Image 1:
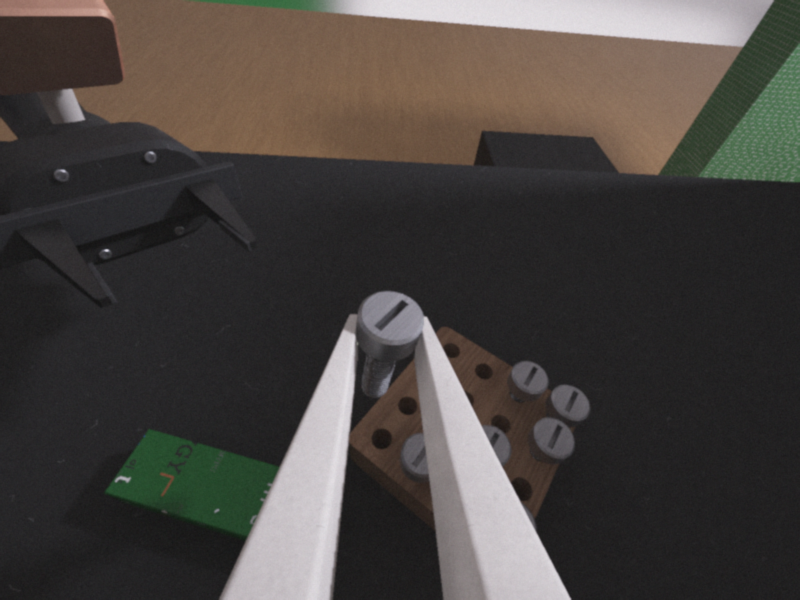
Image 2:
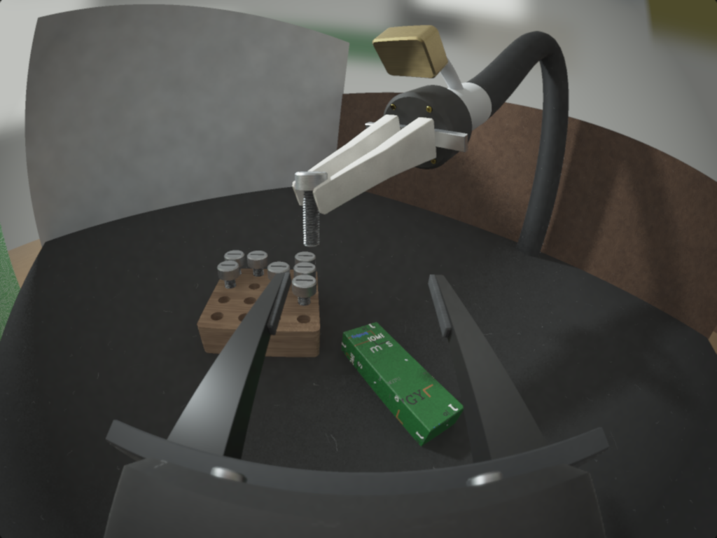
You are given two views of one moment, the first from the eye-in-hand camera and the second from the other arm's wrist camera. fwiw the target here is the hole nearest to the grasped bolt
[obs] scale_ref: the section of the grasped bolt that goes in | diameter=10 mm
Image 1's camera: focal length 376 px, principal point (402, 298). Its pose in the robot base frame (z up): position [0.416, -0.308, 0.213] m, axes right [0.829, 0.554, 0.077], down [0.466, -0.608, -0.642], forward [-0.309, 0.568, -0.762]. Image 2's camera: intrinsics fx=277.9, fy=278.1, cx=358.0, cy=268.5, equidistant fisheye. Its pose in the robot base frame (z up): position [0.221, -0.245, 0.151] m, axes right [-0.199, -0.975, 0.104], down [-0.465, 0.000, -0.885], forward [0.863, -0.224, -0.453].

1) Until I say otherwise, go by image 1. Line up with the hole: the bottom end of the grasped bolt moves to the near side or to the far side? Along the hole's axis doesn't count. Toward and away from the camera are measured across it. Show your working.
Image 1: bottom at (374, 386), hole at (381, 438)
Image 2: bottom at (311, 244), hole at (303, 319)
Let g be the gap along the axis, d the offset away from image 1's camera, and s the offset to the right in image 1
s ≈ -4.6 mm
In image 1 it looks 17.9 mm out along the axis: 0.34 g + 0.94 d + 0.03 s = 17.9
In image 2 it looks 45.5 mm out along the axis: 0.79 g - 0.35 d + 0.51 s = 45.5
Solving: g = 59.5 mm, d = -2.3 mm
So: Far side
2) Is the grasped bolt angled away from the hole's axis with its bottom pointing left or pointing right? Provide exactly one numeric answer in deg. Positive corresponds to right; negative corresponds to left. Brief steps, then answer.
Bottom at (374, 386)
30 mm back along its center line: (385, 342)
If it were straight, that would be at (376, 341)
The difference has a component of 9.0 px right
At about 3.23 px/mm, that's 9.0 / 3.23 = 2.8 mm
Its top leans asin(2.8 / 30) = 5° that way, so its bottom points left
So: -5
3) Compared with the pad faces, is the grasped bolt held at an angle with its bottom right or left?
Left
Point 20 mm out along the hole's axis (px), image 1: (383, 422)
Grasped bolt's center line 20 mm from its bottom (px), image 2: (311, 212)
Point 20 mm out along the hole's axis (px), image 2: (303, 296)
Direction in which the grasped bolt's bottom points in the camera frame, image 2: [-0.04, 0.92, 0.39]
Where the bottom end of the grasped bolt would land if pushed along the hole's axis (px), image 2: (309, 321)
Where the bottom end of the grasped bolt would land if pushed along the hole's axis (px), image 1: (372, 442)
